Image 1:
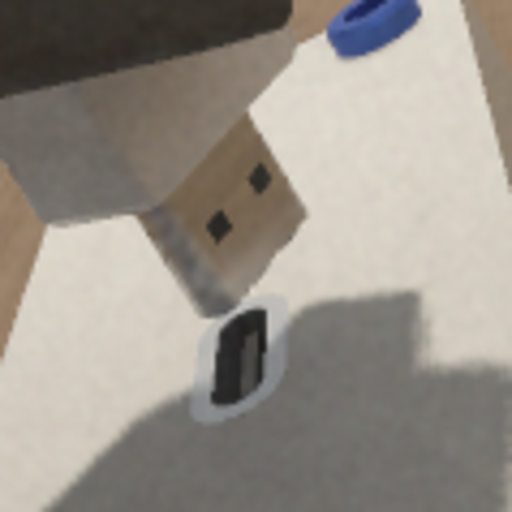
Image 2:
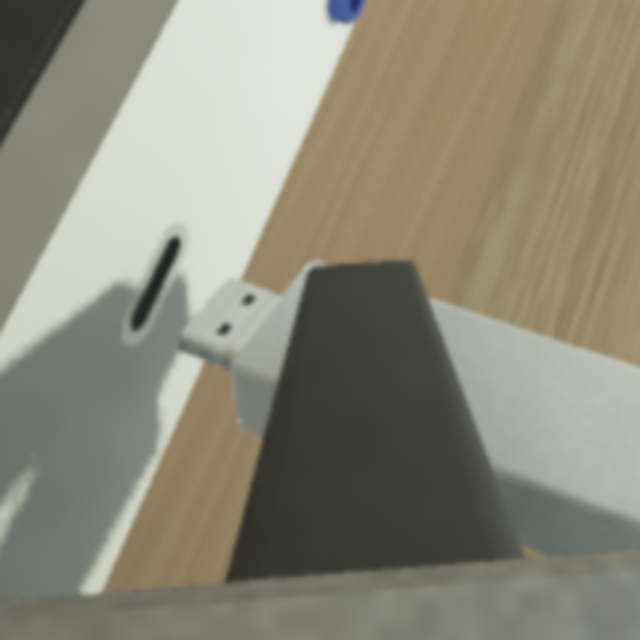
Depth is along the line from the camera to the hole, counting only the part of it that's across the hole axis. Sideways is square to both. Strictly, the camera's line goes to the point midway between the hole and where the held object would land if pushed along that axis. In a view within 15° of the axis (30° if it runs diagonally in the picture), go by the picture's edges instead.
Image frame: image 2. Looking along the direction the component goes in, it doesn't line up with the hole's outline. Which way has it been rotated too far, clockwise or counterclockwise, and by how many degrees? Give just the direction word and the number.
clockwise 32
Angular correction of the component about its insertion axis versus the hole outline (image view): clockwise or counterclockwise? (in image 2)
counterclockwise
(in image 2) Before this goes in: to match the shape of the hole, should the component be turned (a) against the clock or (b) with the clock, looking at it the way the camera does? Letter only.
a
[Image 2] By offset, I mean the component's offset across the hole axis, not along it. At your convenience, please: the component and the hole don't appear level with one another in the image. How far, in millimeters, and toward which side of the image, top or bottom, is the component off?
Toward the bottom, 0.9 mm
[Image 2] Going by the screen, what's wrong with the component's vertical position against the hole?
It's low
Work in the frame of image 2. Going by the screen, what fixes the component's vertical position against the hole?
Bring it higher
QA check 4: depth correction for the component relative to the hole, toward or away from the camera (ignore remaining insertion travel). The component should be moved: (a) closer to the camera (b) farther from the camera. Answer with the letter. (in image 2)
a
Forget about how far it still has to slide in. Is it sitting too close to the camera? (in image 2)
No
